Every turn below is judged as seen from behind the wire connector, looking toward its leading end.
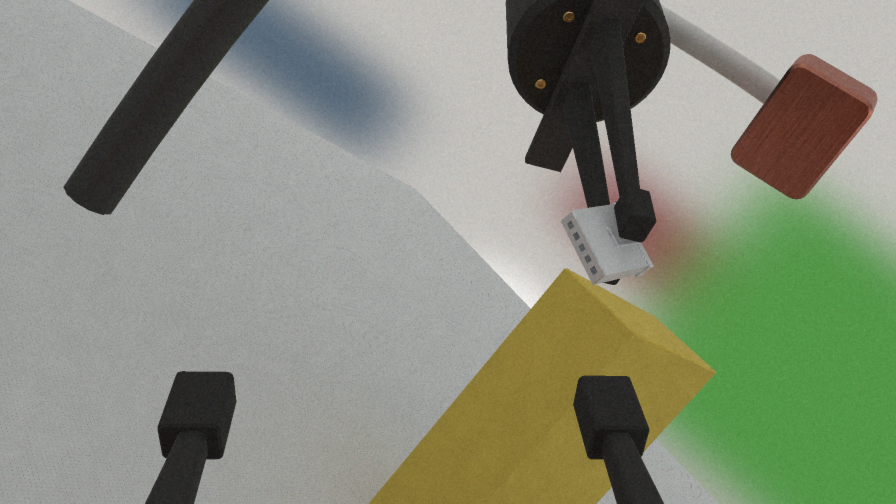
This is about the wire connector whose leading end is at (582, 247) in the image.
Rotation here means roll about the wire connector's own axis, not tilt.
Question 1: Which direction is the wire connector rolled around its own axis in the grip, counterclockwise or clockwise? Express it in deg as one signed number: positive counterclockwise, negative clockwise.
16.4
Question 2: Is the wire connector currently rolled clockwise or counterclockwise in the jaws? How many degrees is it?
16.4° counterclockwise
